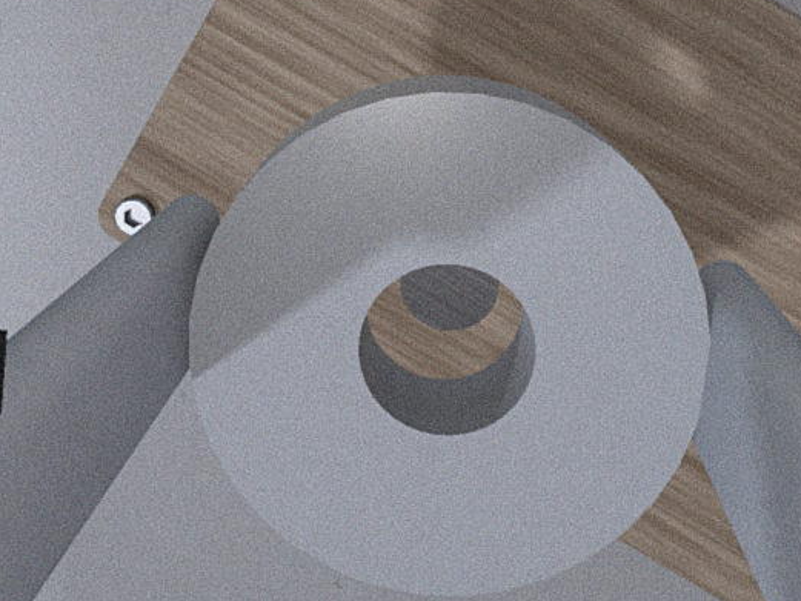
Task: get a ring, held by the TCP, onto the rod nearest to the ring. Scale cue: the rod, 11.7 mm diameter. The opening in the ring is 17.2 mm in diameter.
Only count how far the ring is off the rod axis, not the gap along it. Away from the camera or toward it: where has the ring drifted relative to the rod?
Toward it
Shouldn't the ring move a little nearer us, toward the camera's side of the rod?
No
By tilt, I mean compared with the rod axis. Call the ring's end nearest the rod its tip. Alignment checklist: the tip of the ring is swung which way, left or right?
left
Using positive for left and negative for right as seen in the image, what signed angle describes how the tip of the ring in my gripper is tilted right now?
3°
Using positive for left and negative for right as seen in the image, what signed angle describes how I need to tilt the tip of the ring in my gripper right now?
-3°
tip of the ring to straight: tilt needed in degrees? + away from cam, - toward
-7°
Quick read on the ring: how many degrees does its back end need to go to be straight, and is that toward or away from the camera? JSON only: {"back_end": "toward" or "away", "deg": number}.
{"back_end": "away", "deg": 7}
